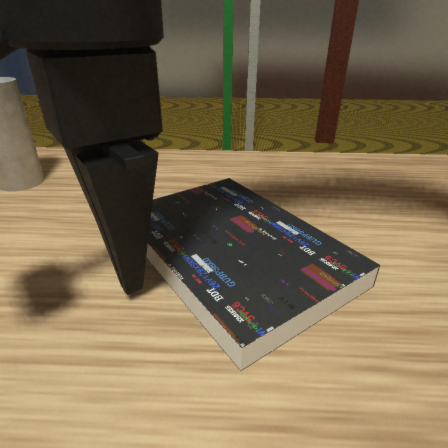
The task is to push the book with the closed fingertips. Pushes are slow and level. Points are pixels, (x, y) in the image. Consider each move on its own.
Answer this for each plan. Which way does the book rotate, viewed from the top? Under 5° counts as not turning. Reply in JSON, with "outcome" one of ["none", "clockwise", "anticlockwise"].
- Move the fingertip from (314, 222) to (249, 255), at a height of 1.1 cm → {"outcome": "clockwise"}
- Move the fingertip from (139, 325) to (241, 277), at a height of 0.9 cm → {"outcome": "anticlockwise"}
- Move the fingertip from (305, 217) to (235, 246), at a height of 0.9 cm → {"outcome": "none"}
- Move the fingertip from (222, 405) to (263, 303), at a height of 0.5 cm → {"outcome": "anticlockwise"}
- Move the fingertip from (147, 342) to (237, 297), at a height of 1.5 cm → {"outcome": "anticlockwise"}
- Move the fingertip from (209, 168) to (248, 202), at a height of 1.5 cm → {"outcome": "clockwise"}
